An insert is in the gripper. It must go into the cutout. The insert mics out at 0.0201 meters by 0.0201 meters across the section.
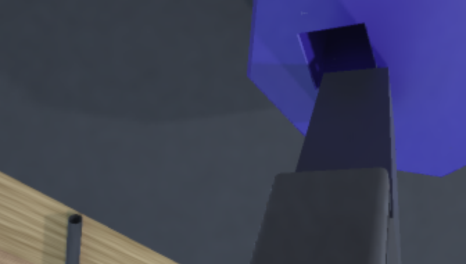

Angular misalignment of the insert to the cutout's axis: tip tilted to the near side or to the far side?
Far side
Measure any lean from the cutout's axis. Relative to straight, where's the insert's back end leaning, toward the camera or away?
It's leaning toward the camera.
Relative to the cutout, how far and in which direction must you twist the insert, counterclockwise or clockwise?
Twist it 6° counterclockwise.
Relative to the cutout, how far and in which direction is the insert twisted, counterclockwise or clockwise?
It's twisted 6° clockwise.
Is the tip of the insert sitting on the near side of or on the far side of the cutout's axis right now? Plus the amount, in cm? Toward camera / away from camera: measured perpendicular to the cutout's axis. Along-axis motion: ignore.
Far side, 1.18 cm
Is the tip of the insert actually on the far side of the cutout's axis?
Yes
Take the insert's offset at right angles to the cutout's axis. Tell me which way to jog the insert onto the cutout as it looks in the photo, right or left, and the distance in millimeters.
Left, 8.1 millimeters
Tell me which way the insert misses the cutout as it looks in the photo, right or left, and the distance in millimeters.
Right, 8.1 millimeters
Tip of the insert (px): [359, 100]
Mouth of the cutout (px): [339, 57]
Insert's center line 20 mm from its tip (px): [357, 122]
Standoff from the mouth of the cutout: 0.47 cm
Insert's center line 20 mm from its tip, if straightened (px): [354, 140]
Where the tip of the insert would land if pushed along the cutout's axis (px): [360, 92]
